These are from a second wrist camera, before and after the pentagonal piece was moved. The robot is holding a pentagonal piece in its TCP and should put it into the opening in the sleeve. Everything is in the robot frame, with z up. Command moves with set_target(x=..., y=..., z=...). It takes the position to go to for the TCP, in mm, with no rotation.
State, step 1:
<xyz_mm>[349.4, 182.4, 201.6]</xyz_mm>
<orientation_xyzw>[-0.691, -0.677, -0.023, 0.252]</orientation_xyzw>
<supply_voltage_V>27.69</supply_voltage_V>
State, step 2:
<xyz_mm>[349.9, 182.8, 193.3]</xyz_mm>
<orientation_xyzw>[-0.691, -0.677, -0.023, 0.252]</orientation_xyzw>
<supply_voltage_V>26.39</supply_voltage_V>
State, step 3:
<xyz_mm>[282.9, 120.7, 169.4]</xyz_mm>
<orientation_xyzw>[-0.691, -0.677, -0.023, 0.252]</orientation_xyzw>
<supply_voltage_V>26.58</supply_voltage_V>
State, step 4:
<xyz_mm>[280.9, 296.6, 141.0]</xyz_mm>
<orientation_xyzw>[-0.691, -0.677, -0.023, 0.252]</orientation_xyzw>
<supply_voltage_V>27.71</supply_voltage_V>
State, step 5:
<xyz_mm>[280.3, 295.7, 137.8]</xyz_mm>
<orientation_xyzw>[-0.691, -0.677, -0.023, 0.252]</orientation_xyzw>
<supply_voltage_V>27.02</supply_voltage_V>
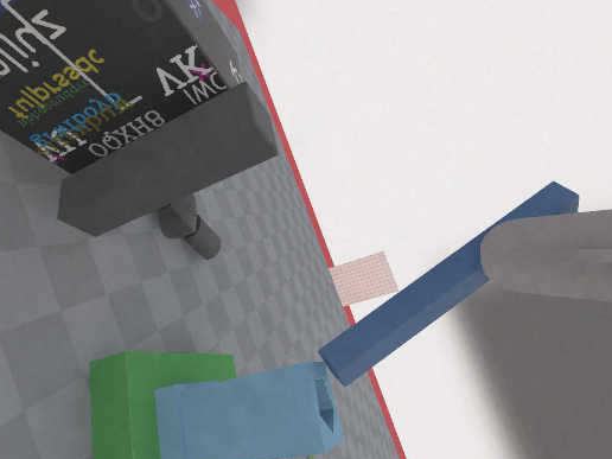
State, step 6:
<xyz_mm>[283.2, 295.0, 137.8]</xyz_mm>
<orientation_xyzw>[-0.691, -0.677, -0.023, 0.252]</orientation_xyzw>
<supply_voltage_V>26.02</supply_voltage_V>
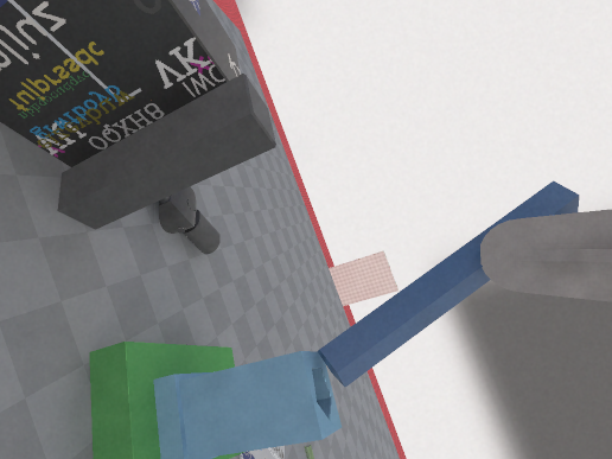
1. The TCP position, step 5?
[280.3, 295.7, 137.8]
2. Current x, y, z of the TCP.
[283.2, 295.0, 137.8]
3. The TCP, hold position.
set_target(x=283.2, y=295.0, z=137.8)
